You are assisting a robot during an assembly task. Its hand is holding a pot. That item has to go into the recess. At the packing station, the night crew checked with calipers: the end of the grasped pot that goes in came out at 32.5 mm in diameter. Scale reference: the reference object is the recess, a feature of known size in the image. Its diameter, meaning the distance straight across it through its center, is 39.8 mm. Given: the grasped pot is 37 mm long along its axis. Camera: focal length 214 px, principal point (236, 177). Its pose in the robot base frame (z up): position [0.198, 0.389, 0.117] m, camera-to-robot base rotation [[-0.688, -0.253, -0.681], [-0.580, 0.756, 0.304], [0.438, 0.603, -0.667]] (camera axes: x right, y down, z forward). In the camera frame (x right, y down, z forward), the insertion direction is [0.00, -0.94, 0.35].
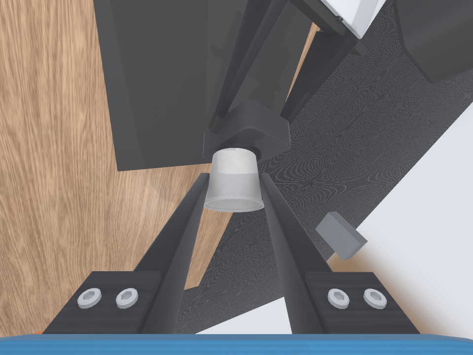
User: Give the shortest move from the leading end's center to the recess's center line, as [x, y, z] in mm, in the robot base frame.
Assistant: [-12.9, 6.3, -4.8]

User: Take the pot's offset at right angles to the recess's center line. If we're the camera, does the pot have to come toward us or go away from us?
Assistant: away from us

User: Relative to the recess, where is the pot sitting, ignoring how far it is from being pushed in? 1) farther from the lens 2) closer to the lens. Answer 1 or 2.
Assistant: 2

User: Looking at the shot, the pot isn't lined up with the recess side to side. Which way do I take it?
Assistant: Right

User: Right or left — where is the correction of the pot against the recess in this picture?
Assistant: Right

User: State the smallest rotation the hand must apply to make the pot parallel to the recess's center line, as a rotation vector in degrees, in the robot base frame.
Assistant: [0, 0, 0]
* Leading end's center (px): (234, 158)
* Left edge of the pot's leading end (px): (212, 157)
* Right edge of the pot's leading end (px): (255, 158)
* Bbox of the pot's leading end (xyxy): [212, 147, 255, 166]
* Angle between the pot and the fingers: 49°
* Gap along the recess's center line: 9.0 mm
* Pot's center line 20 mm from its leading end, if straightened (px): (234, 183)
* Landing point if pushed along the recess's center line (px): (234, 147)
